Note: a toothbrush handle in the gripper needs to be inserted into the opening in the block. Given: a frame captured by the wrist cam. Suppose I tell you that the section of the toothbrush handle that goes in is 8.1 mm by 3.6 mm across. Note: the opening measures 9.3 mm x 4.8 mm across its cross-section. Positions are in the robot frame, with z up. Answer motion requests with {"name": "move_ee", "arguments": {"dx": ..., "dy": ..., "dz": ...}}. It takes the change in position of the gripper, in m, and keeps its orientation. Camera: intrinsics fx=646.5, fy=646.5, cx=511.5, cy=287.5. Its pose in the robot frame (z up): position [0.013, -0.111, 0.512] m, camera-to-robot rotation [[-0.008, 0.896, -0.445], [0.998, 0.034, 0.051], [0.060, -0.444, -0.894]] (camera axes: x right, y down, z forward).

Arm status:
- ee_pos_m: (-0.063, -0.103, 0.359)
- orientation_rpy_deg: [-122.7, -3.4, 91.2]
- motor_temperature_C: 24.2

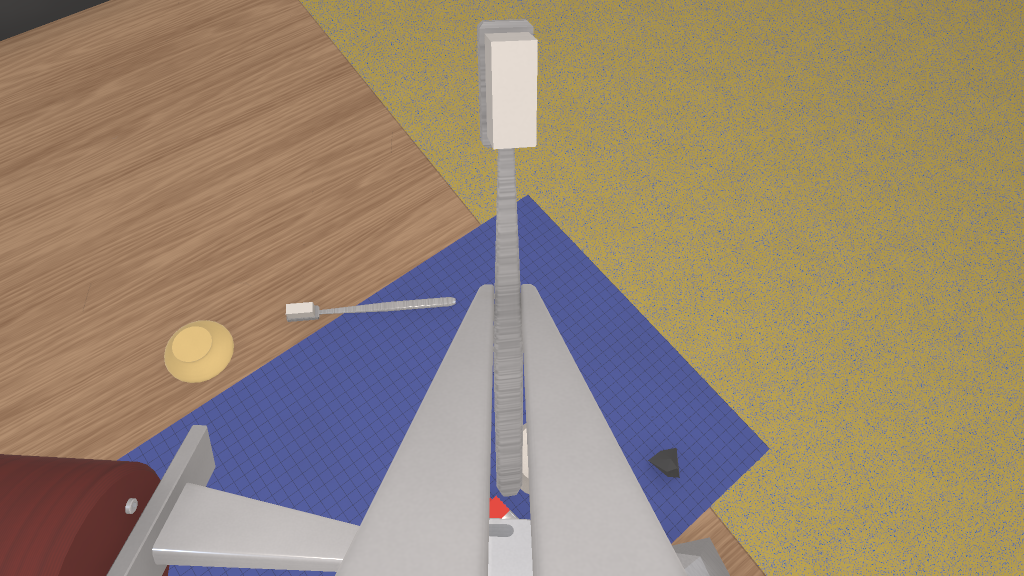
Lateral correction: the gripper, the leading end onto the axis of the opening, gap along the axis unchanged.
{"name": "move_ee", "arguments": {"dx": 0.004, "dy": -0.003, "dz": 0.002}}
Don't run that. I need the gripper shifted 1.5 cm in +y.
{"name": "move_ee", "arguments": {"dx": 0.000, "dy": 0.015, "dz": 0.000}}
